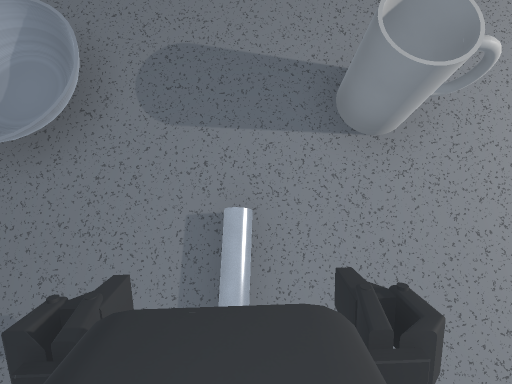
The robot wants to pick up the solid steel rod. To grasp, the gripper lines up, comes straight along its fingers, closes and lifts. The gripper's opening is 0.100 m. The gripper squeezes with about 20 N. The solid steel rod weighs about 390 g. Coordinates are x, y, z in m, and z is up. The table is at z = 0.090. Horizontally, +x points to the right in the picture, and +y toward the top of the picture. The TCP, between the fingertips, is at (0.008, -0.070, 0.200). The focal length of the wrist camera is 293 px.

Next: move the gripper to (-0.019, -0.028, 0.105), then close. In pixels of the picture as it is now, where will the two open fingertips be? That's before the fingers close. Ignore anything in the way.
(150, 229) and (269, 226)

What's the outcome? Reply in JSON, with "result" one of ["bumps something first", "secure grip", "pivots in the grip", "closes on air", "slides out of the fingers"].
{"result": "secure grip"}

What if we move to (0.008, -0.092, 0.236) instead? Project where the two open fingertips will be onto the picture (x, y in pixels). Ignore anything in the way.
(84, 367) and (366, 357)

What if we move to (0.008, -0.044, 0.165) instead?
(158, 244) and (317, 239)
